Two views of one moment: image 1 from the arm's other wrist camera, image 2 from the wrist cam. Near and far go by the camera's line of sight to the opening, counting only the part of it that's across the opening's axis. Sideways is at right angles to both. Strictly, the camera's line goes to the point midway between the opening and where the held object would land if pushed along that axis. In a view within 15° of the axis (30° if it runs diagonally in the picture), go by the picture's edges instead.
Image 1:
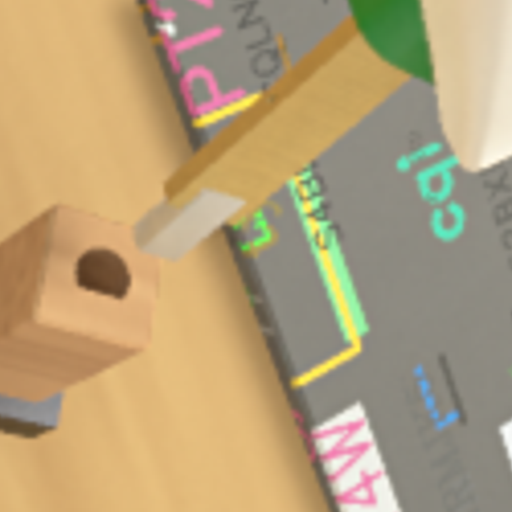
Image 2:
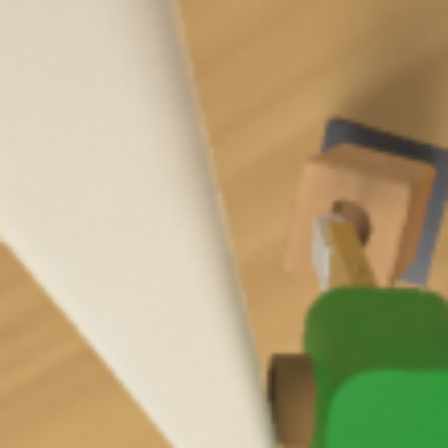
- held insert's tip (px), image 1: x=154, y=243
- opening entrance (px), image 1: x=103, y=276
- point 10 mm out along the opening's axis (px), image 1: x=160, y=241
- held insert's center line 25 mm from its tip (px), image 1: x=367, y=58
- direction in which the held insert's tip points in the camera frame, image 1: [-0.70, 0.55, 0.46]
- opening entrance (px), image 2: x=344, y=228
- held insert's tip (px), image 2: x=327, y=238
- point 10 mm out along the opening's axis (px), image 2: x=325, y=241
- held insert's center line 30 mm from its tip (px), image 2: x=378, y=375
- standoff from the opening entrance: 9.3 mm
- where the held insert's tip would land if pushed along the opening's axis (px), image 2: x=345, y=226
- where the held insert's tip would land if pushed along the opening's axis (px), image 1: x=101, y=275
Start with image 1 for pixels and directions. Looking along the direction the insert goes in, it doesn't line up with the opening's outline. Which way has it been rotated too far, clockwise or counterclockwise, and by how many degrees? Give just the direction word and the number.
counterclockwise 7
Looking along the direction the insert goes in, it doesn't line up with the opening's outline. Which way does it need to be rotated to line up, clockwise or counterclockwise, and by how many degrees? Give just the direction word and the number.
clockwise 7
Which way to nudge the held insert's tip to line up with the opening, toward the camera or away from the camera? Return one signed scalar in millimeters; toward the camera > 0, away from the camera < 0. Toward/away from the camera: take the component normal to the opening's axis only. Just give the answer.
-0.1
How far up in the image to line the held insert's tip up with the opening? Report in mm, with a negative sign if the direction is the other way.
-0.1
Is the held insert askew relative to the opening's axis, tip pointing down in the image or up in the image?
down
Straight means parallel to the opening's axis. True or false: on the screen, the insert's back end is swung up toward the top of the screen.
True
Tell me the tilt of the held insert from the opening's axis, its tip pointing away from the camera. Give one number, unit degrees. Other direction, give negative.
-18
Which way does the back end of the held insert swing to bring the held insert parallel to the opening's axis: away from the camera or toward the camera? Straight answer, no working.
toward
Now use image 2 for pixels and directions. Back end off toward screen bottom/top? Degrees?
Toward screen bottom, 11°
